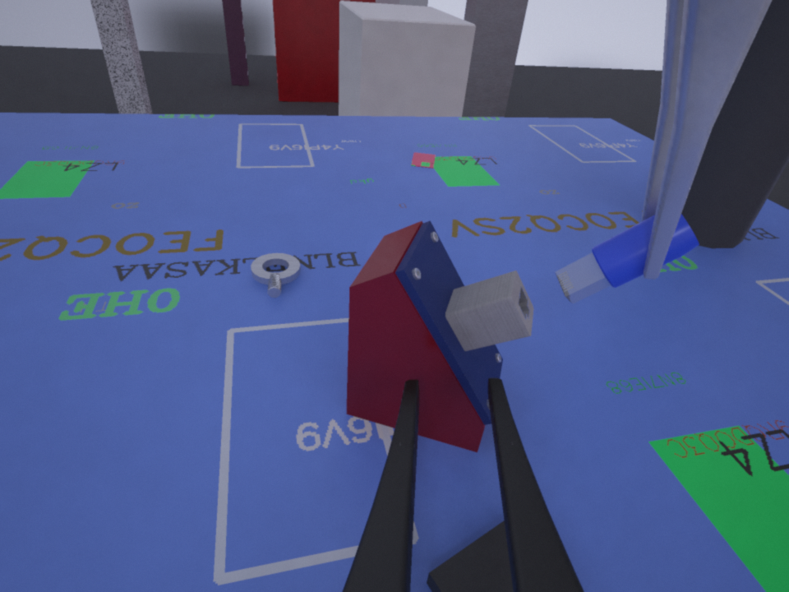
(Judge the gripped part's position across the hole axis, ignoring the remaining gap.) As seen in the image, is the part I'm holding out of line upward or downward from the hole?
upward

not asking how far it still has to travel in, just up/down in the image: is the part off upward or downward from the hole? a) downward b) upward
b

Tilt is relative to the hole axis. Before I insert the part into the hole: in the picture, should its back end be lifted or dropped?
Dropped

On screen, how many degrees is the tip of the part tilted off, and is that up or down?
12°, down
